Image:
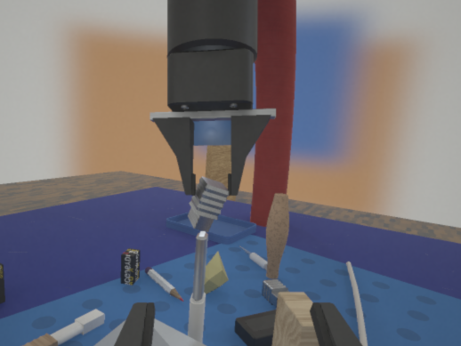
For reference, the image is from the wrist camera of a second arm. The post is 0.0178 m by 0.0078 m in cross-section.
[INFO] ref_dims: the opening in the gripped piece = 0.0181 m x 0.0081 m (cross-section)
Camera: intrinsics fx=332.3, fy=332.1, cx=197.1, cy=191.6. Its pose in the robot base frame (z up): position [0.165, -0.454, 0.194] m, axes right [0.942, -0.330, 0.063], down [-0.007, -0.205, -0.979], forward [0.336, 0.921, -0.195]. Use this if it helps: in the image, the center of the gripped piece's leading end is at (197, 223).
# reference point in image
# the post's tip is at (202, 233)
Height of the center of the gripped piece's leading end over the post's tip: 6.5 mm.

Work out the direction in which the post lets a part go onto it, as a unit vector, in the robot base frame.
[0.00, 0.00, -1.00]
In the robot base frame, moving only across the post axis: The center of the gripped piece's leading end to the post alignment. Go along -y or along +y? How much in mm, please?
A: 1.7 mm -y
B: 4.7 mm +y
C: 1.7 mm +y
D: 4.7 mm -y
D
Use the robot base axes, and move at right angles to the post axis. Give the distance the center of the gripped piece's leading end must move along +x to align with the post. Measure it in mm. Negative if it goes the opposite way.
+2.6
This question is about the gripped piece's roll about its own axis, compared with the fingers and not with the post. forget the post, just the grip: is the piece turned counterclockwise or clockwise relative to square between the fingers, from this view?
counterclockwise
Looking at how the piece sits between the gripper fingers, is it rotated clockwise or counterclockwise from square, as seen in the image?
Counterclockwise
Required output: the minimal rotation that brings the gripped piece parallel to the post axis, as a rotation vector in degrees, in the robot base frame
[-11, -16, 0]
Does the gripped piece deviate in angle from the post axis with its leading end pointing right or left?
left
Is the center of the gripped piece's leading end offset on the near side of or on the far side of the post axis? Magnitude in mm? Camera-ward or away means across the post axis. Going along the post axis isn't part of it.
Can't tell exactly from this view: somewhere between 0.0 mm and 11.0 mm to the far side. I'd look again from closer, or from another side.
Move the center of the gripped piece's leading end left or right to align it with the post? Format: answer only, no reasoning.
right
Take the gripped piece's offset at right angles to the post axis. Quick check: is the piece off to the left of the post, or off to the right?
It's off to the left.
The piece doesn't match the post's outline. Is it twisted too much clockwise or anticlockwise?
anticlockwise
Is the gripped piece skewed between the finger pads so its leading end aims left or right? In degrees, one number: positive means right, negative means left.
-24
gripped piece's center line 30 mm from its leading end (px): (212, 189)
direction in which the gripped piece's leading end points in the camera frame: [-0.38, 0.89, 0.26]
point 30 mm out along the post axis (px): (205, 195)
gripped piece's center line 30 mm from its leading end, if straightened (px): (200, 185)
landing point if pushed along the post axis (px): (197, 232)
